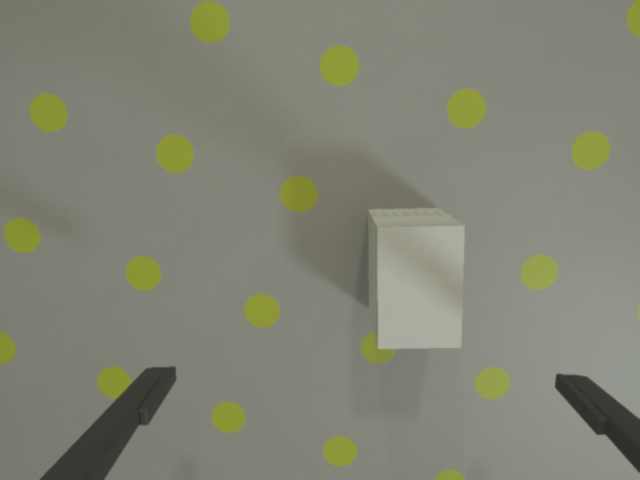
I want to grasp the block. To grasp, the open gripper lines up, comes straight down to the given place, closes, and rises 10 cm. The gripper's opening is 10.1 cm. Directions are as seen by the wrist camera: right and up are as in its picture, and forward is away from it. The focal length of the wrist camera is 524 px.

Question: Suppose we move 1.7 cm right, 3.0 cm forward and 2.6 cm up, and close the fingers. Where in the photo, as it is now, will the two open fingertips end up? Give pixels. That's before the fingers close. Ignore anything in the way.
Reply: [253, 270] and [564, 275]

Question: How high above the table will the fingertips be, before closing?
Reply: 1.7 cm

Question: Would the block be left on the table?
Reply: No
